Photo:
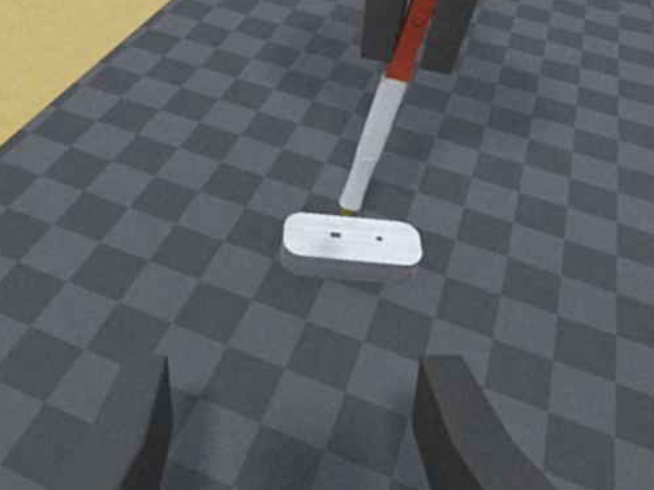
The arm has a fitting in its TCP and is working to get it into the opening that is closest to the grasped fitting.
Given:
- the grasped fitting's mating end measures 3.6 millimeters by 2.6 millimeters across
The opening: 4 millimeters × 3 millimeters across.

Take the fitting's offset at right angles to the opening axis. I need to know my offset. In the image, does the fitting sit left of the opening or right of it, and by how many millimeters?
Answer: Right of it, 2.0 mm

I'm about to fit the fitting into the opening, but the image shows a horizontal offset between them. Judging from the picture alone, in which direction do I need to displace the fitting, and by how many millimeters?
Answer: Left, 2.0 mm.

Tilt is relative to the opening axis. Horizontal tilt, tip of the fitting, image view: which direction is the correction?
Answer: Right

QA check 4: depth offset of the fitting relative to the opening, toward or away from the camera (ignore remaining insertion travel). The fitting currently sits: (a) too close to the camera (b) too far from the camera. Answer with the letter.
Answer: b

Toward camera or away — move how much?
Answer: 2.7 mm toward the camera.

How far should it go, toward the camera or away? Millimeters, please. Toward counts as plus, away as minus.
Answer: +2.7 mm

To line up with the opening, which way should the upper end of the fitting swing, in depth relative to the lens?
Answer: Toward the lens
